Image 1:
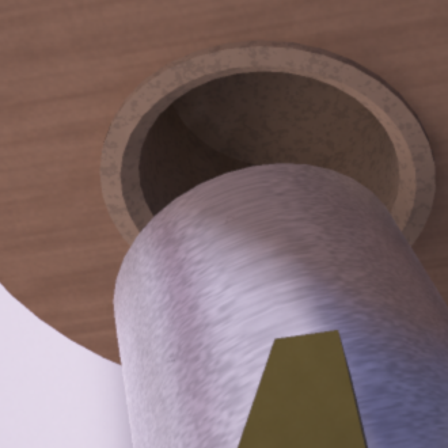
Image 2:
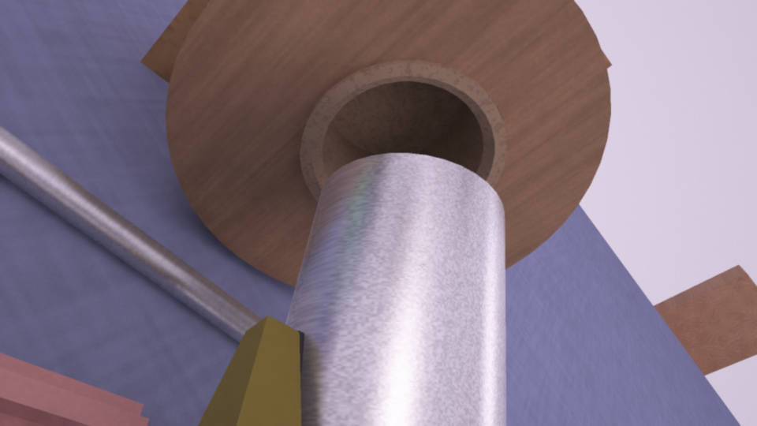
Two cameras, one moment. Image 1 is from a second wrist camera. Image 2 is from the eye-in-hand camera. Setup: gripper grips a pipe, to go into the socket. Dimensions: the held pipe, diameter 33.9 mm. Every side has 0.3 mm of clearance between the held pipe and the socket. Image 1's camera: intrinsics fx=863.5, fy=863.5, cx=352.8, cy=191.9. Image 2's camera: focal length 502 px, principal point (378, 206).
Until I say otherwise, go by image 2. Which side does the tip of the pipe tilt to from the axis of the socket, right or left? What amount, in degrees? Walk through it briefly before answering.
Tip at (410, 216)
30 mm back along its center line: (389, 378)
If it were straight, that would be at (428, 357)
The difference has a component of 42.9 px left
At about 6.93 px/mm, that's 42.9 / 6.93 = 6.2 mm
Its tail end leans asin(6.2 / 30) = 12° that way, so its tip points right
So: Right, 12°

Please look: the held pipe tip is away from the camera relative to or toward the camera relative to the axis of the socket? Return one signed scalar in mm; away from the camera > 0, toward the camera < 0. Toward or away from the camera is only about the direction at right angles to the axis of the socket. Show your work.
Image 2: tip at (410, 216), socket at (403, 160)
Image 1: tip at (265, 289), socket at (269, 191)
Let g be the gap along the axis, d the offset away from image 2's camera, and s the offset to the right in image 2
s ≈ -0.1 mm
In image 2 it looks 10.2 mm out along the axis: 0.57 g + 0.82 d = 10.2
In image 1 it looks 11.3 mm out along the axis: 0.64 g - 0.72 d - 0.26 s = 11.3
Solving: g = 17.7 mm, d = 0.1 mm
So: 0.1

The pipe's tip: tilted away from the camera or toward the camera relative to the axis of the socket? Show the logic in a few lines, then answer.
If it were straight, the pipe would be seen about 41° from end-on
It's seen about 54° from end-on
Its tail end leans 54 - 41 = 13° away from the camera, so its tip points toward the camera
So: Toward

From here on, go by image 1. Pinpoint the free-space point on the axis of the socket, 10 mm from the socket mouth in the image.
(266, 244)

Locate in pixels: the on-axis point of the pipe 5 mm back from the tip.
(275, 317)

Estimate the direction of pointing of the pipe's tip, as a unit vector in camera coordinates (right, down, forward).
[-0.31, -0.54, 0.79]

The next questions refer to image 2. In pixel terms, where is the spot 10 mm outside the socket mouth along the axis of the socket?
(407, 190)

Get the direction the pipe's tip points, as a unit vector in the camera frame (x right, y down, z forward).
[0.14, -0.80, 0.59]

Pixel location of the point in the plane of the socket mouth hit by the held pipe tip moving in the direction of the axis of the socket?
(403, 161)

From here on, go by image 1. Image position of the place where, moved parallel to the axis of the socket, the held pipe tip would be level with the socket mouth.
(270, 191)
